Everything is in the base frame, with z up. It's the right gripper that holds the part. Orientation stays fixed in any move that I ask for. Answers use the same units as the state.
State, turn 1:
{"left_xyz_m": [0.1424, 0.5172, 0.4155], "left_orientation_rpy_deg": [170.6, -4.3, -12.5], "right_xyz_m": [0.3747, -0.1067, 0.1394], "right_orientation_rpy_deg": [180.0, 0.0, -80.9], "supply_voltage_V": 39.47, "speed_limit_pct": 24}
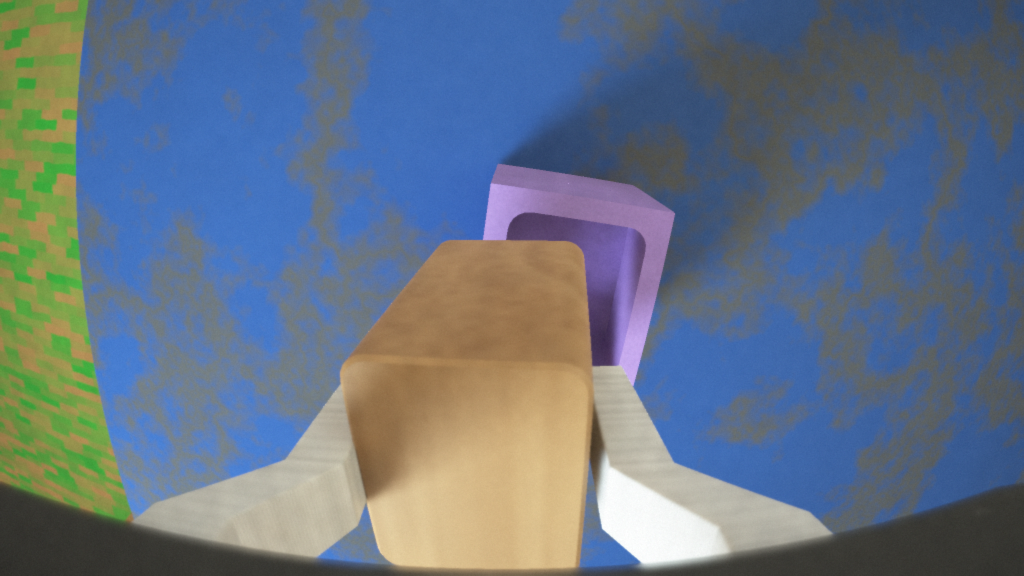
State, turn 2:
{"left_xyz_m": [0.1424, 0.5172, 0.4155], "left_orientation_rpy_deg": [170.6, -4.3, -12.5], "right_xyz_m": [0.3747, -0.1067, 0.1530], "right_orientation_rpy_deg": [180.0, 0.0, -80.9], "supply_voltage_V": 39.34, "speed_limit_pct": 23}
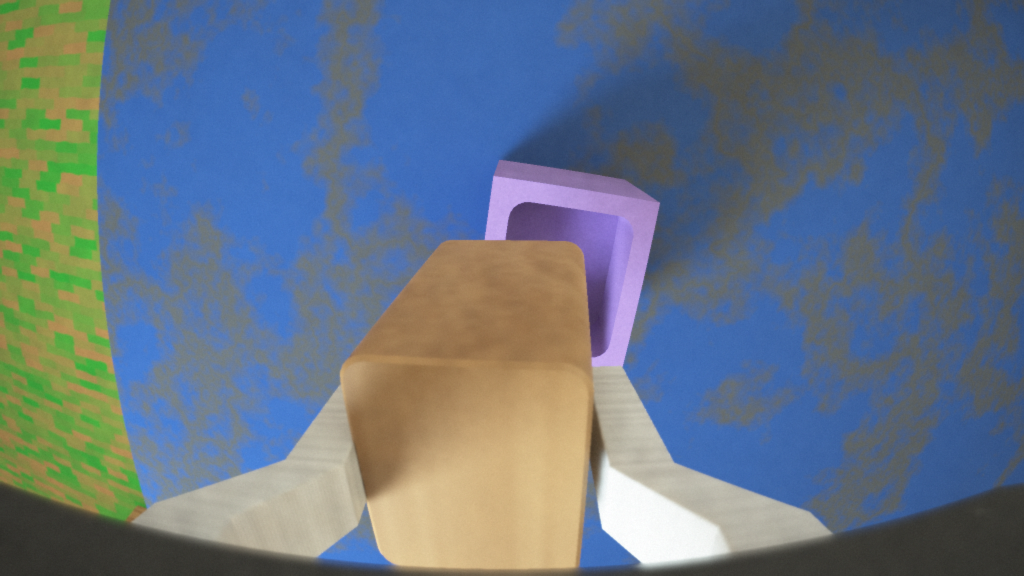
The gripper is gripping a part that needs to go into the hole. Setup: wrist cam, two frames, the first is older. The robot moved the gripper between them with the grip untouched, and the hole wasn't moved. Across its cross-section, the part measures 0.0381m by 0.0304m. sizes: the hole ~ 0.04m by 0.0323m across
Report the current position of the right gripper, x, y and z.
[0.3747, -0.1067, 0.1530]
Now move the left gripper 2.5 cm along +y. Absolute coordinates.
[0.1424, 0.5422, 0.4155]
